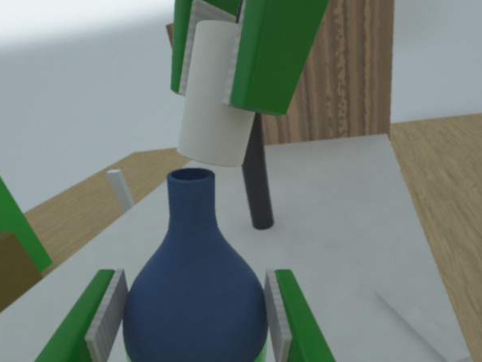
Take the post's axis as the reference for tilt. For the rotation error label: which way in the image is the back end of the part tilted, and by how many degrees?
Right, 12°
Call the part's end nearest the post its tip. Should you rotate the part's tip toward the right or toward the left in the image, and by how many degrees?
Toward the right, 12°
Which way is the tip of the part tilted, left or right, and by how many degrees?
Left, 12 degrees
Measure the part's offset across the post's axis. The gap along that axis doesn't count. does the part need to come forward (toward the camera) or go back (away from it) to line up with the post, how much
forward, 2.7 mm
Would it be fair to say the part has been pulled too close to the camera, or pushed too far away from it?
pushed
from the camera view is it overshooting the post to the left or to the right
to the right
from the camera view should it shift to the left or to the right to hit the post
to the left
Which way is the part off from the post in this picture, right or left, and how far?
Right, 5.3 mm
